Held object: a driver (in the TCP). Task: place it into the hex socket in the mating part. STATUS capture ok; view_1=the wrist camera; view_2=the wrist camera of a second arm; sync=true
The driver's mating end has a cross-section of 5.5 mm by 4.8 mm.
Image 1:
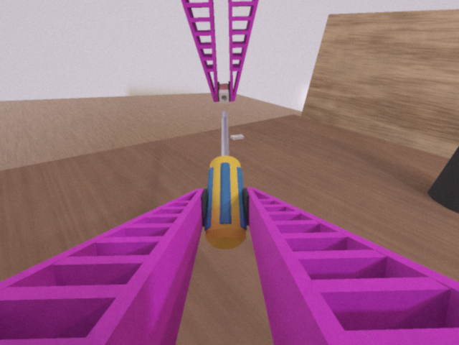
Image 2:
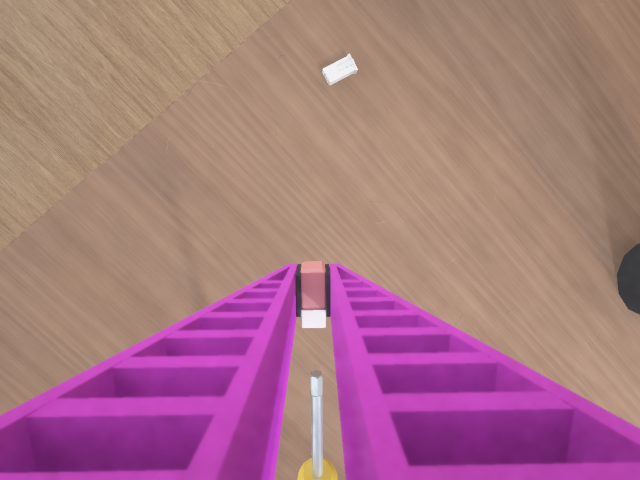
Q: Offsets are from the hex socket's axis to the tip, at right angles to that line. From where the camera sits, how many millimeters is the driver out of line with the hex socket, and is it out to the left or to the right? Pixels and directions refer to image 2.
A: 0.6 mm, to the right

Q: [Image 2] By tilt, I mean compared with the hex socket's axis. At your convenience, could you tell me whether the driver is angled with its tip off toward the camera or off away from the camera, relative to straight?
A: Toward

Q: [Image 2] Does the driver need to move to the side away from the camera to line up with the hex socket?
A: No
